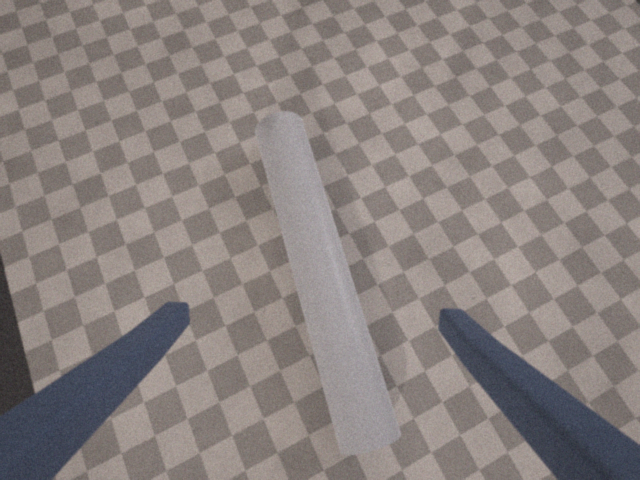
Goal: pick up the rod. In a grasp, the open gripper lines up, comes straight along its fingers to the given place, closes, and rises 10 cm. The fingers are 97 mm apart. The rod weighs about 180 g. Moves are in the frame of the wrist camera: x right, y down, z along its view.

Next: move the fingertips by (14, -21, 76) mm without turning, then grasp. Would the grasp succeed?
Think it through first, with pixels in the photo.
Open fingertips: (259, 253) and (421, 257)
Their height above the table: 35 mm
Way in: clear.
The fingers overlap it by 4 mm from their tips.
They meet a corner or a slope.
That's too steep for friction to hold.
Answer: No
